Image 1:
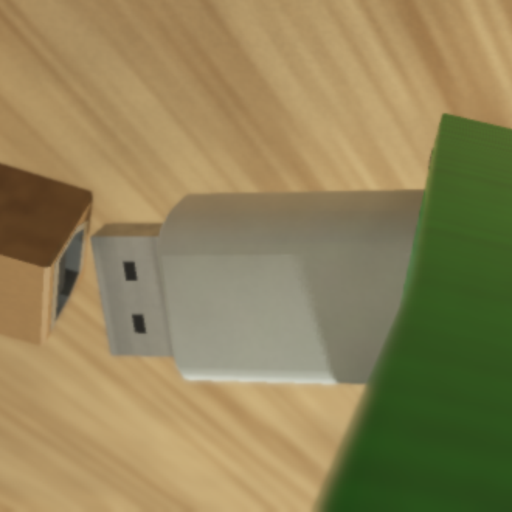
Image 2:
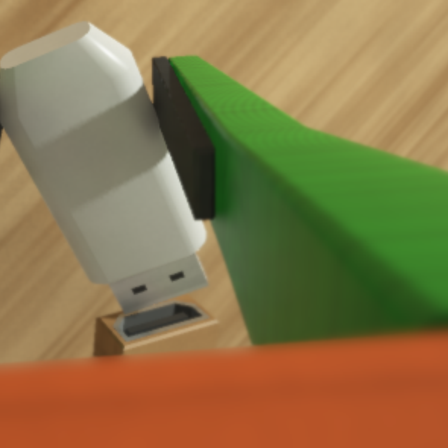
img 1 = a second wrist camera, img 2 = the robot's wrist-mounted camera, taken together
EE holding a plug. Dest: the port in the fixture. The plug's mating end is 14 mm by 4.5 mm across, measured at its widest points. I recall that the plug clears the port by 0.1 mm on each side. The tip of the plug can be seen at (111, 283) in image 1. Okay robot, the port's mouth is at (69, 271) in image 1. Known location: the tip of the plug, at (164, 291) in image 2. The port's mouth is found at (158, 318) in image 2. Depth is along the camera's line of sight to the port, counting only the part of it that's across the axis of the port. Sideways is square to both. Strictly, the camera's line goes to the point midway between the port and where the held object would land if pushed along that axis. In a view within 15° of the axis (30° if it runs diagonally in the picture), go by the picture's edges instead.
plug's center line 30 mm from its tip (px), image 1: (372, 285)
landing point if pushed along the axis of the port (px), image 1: (71, 272)
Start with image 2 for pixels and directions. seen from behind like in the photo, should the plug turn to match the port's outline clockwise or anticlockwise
anticlockwise
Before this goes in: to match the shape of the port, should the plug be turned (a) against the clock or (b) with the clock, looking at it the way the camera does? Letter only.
a
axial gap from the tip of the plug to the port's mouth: 4.5 mm
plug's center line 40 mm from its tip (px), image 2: (65, 87)
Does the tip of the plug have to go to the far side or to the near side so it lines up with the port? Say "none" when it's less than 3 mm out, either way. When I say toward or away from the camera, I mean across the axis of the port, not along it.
none
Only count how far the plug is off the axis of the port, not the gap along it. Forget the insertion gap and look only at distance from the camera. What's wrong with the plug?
Too far from the camera.
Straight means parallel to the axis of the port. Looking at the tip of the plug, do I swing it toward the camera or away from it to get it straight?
Toward
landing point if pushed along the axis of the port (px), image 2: (161, 315)
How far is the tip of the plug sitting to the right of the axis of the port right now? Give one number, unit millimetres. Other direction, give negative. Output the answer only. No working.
0.5
